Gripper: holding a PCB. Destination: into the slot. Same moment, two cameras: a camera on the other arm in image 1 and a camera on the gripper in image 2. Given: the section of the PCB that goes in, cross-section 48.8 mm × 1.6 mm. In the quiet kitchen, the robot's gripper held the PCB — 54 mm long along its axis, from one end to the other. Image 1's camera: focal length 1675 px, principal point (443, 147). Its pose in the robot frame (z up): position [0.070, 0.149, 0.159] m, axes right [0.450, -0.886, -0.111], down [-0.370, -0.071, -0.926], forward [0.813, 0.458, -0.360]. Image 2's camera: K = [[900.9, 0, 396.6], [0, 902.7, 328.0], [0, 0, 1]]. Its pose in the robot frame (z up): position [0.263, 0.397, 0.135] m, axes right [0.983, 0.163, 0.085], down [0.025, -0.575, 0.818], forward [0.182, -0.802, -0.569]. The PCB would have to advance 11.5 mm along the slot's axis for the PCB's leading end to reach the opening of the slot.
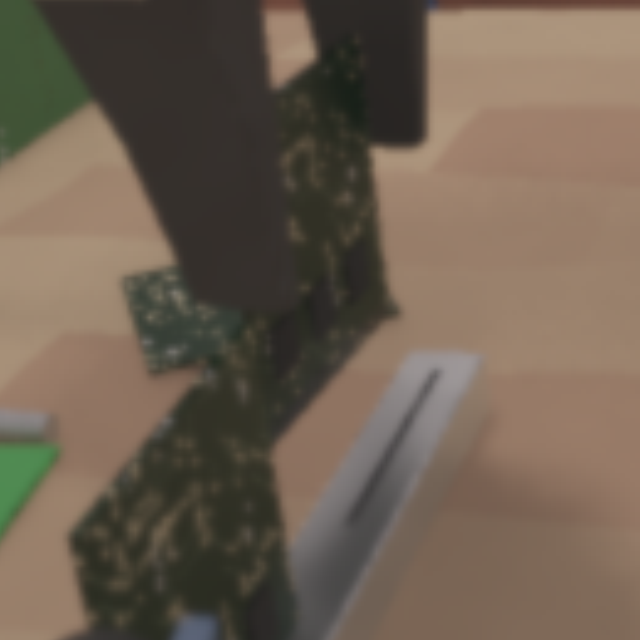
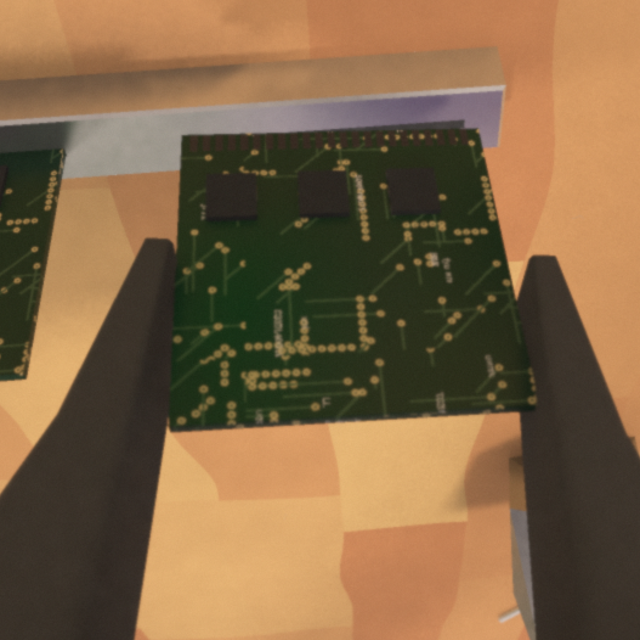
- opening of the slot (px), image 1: (396, 440)
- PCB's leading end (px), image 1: (331, 377)
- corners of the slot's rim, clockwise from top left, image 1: (432, 369), (442, 370), (355, 523), (343, 522)
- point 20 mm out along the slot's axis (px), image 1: (382, 336)
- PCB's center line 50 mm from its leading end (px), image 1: (294, 100)
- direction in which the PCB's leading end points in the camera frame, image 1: [0.10, 0.93, 0.35]
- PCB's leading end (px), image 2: (332, 134)
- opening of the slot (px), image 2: (330, 133)
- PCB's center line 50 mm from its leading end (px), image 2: (355, 395)
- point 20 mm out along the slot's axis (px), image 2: (335, 215)
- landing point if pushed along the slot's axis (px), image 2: (329, 87)
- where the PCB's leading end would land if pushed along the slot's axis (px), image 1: (340, 435)
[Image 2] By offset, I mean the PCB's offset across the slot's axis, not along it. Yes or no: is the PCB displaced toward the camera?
Yes
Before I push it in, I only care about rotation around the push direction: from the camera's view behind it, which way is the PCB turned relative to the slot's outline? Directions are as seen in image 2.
Clockwise
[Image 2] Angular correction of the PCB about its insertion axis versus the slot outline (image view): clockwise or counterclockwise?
counterclockwise
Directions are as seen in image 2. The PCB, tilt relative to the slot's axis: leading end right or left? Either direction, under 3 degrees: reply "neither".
neither
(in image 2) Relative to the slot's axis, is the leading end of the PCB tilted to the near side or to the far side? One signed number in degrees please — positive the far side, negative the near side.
-0.5
